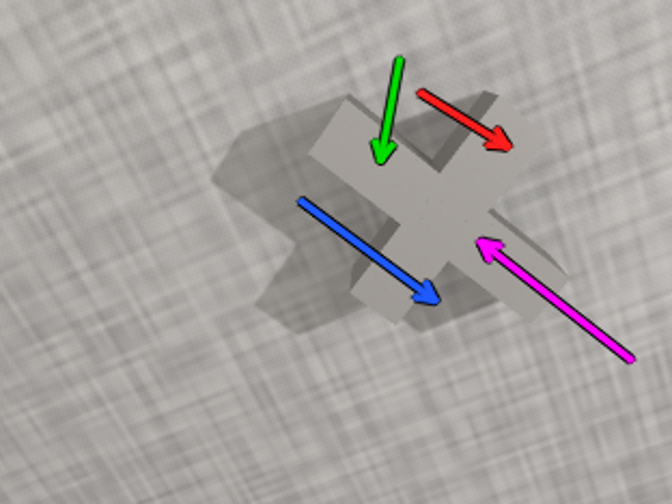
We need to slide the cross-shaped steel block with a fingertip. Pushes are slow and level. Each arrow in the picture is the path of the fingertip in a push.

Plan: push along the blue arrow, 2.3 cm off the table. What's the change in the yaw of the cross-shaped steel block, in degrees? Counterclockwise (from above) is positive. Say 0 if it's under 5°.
43
